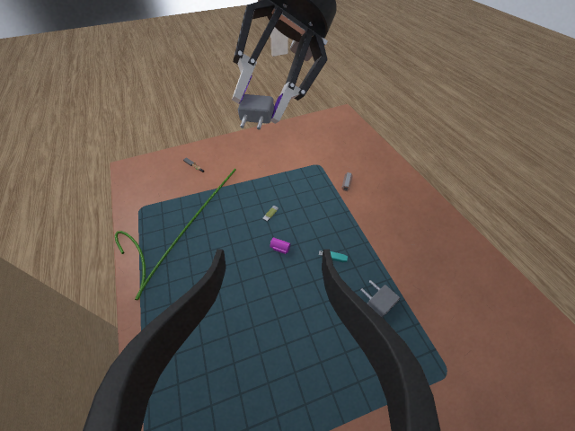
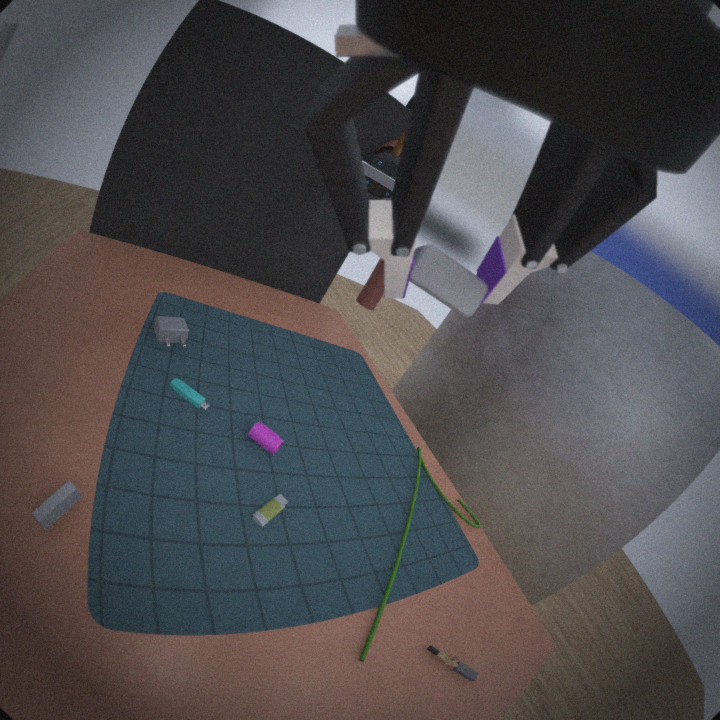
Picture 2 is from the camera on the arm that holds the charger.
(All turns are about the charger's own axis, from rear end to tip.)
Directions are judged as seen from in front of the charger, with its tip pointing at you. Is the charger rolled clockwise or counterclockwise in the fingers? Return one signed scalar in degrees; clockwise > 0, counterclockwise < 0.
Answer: -30
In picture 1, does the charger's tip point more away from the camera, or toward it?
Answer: Toward
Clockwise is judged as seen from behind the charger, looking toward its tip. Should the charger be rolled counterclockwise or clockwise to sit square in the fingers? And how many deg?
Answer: Counterclockwise, 30°
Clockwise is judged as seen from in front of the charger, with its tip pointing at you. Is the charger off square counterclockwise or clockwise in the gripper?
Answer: Counterclockwise
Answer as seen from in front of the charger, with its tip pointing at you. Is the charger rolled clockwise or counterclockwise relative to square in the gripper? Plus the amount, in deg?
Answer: Counterclockwise, 30°
